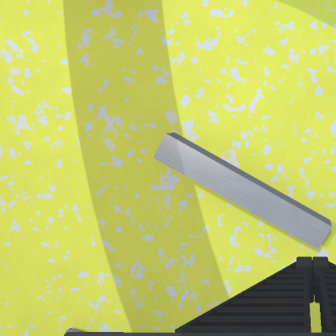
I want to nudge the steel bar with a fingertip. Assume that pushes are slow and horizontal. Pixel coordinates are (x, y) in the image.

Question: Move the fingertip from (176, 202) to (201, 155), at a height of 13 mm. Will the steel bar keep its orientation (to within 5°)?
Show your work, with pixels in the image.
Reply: In the image, it goes mostly up.
The center of mass is at (246, 190).
The push's line passes left of the center of mass.
Pushing up, left of the center of mass, turns it clockwise.
Answer: No.
